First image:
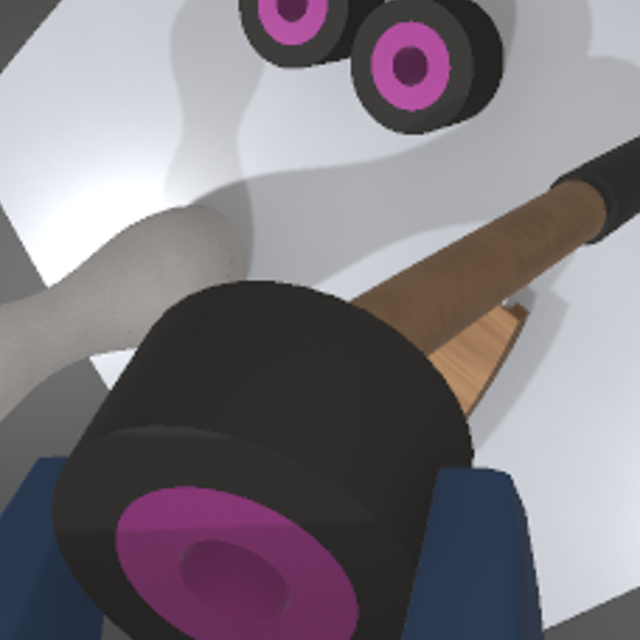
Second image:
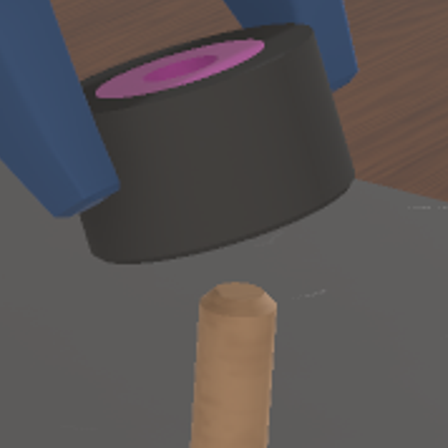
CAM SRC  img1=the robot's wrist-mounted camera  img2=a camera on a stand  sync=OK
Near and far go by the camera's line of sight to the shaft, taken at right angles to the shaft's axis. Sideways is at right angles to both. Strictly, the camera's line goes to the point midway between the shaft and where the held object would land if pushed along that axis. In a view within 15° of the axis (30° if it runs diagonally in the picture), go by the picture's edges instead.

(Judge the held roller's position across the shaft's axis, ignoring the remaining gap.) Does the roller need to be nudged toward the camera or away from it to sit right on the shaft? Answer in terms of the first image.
Toward it
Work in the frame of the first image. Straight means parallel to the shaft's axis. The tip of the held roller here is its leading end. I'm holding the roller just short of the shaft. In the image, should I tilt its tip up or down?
Down
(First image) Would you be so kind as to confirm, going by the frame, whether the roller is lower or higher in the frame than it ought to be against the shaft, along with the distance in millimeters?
Lower, 2.8 mm
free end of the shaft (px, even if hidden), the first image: (343, 359)
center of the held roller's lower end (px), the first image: (301, 426)
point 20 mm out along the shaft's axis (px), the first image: (221, 442)
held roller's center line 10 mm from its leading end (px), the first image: (266, 505)
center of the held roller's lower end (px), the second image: (224, 217)
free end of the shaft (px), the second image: (238, 291)
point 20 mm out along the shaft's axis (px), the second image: (249, 129)
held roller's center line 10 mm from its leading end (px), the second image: (200, 137)
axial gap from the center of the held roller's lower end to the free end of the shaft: 8.0 mm
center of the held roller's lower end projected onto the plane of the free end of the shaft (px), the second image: (220, 282)
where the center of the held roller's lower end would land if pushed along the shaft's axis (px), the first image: (345, 394)
